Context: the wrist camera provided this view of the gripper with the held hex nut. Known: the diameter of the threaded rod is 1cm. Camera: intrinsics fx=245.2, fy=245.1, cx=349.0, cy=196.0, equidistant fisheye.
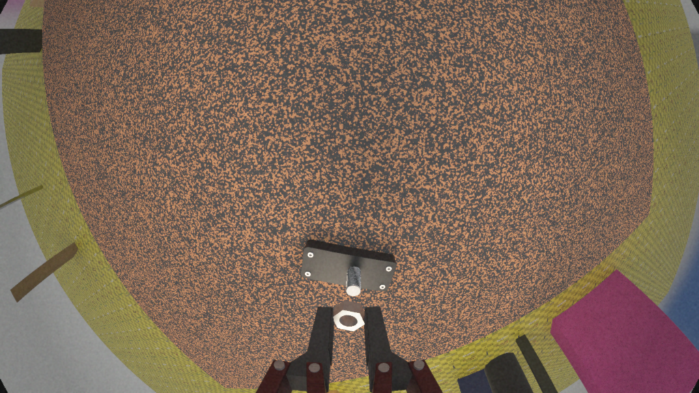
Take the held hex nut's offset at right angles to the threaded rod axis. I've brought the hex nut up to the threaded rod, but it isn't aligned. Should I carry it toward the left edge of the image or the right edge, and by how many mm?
The right edge, 1.7 mm

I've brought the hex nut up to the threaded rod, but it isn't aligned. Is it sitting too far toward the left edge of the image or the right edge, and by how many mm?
The left edge, 1.7 mm

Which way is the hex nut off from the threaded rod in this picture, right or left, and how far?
Left, 1.7 mm

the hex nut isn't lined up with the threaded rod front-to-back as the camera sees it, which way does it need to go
back, away from the camera

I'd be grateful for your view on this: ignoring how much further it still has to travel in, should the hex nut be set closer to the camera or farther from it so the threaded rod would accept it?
farther

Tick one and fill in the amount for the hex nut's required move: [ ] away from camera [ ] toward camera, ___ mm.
Away from camera, 2.0 mm
